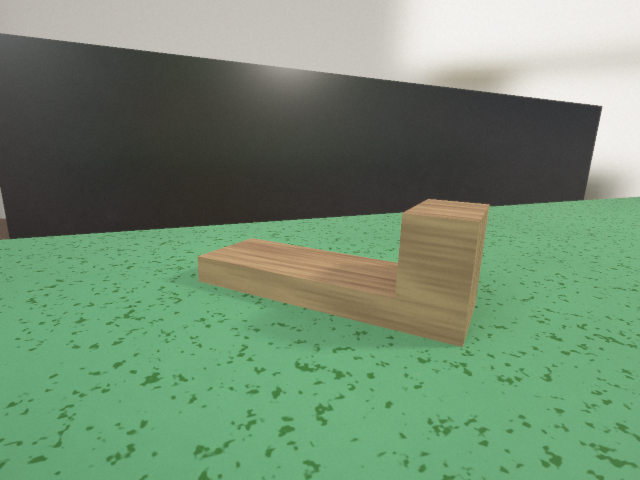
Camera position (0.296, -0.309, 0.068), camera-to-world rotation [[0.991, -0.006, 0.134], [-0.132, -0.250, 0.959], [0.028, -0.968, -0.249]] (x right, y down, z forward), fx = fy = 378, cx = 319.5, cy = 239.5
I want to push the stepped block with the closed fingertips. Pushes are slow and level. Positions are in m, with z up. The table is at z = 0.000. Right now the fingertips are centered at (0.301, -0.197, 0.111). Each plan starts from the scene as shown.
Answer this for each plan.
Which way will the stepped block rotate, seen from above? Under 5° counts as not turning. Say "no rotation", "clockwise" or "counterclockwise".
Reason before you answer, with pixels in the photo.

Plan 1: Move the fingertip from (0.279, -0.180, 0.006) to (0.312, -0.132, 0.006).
Center of mass: (365, 269)
Path: (220, 317) to (302, 271)
Looking along the push, its line passes 0.034 m left of the center of mass.
Pushing on the left turns it clockwise.
Answer: clockwise

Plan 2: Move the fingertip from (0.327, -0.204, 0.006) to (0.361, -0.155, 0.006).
Center of mass: (365, 269)
Path: (368, 345) to (414, 286)
Looking along the push, its line passes 0.020 m right of the center of mass.
Pushing on the right turns it counterclockwise.
Answer: counterclockwise

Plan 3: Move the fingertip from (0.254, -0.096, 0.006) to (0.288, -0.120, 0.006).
Center of mass: (365, 269)
Path: (194, 251) to (254, 264)
Looking along the push, its line passes 0.001 m right of the center of mass.
That leaves almost no lever to turn it.
Answer: no rotation
